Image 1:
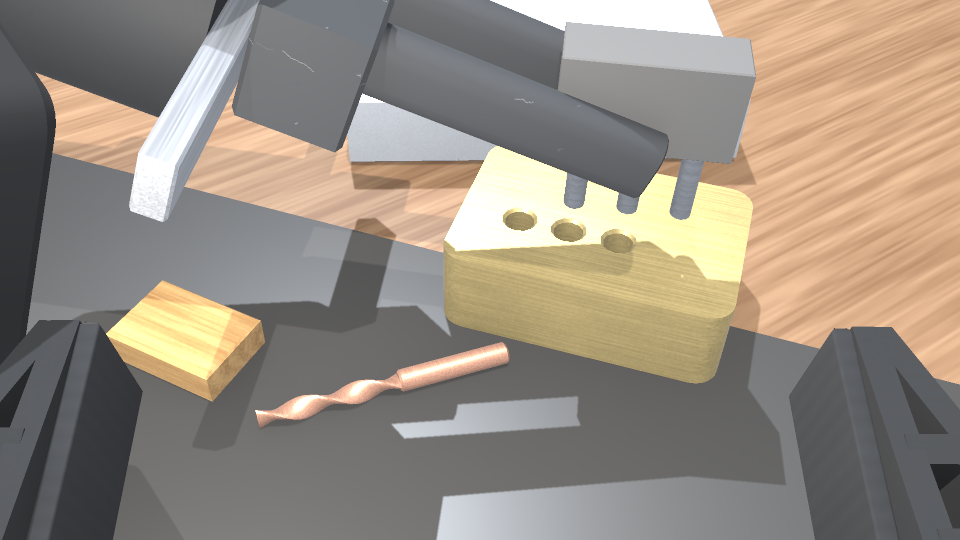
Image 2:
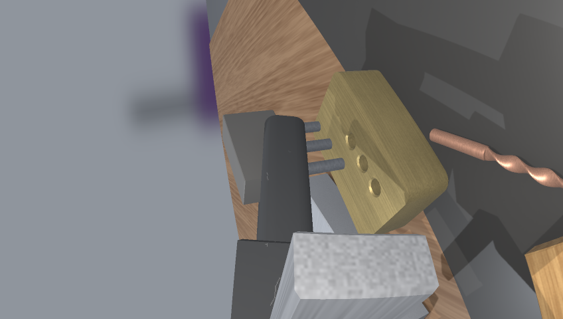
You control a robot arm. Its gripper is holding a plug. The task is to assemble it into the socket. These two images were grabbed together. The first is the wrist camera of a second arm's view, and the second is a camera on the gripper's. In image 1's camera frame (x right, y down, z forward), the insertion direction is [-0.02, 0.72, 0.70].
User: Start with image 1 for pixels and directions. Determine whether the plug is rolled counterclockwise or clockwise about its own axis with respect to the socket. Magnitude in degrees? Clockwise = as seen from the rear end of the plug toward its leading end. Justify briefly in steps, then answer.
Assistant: Across its leading end, its midline runs from (564, 200) to (689, 213)
Matched to the socket, that would run from (566, 193) to (688, 221)
So it's rolled about 11° counterclockwise
Final answer: 11° counterclockwise
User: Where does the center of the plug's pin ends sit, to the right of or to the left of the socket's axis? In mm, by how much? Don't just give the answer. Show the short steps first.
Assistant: Leading end at (626, 207), socket at (568, 229)
Gap along the axis ≈ 10.3 mm
Pushed straight in, it lands at (621, 240)
Its miss has a component of 53.4 px right
Scale that way ≈ 4.28 px/mm
Offset = 53.4 / 4.28 = 12.5 mm
Final answer: 12.5 mm right
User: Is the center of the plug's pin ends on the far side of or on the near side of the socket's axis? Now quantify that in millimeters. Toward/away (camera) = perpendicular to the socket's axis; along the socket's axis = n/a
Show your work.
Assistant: Image 1: leading end at (626, 207), socket at (568, 229)
Image 2: leading end at (329, 143), socket at (362, 163)
Let g be the gap along the axis, d the offset away from image 1's camera, and s the offset to the right in image 1
s ≈ 12.5 mm
In image 1 it looks 6.5 mm out along the axis: 0.75 g + 0.66 d - 0.02 s = 6.5
In image 2 it looks -11.1 mm across the axis (down is positive): 0.57 d - 0.82 s = -11.1
Solving: g = 10.3 mm, d = -1.5 mm
Final answer: 1.5 mm to the near side
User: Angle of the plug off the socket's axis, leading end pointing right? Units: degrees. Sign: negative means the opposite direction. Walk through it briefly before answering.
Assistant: Leading end at (626, 207)
30 mm back along its center line: (648, 98)
If it were straight, that would be at (645, 95)
The difference has a component of 3.5 px right
At about 4.93 px/mm, that's 3.5 / 4.93 = 0.7 mm
Its rear end leans asin(0.7 / 30) = 1° that way, so its leading end points left
Final answer: -1
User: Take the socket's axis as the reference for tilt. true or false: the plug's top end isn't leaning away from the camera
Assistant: true
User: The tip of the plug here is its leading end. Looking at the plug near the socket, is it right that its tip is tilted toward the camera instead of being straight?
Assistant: No
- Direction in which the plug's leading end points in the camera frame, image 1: [-0.04, 0.69, 0.72]
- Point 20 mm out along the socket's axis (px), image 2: (320, 172)
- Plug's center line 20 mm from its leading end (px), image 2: (285, 149)
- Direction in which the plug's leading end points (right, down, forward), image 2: [0.94, -0.13, 0.32]
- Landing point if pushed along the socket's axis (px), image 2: (349, 140)
